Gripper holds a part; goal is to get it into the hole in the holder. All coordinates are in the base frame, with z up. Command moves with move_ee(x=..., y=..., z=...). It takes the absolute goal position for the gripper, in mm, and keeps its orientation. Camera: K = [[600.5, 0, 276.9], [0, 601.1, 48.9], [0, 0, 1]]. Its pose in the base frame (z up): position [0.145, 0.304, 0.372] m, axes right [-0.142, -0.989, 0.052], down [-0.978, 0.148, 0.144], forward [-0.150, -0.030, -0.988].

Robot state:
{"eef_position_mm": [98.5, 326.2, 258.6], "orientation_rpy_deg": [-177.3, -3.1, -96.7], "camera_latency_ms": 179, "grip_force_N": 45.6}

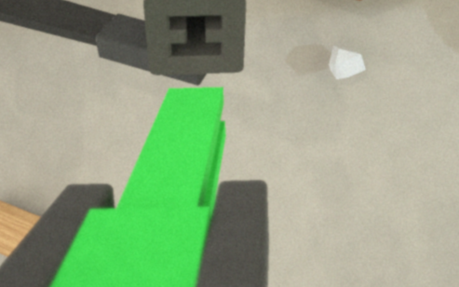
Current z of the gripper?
258.6 mm

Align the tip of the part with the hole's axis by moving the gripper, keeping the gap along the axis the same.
move_ee(x=106.0, y=324.8, z=263.3)
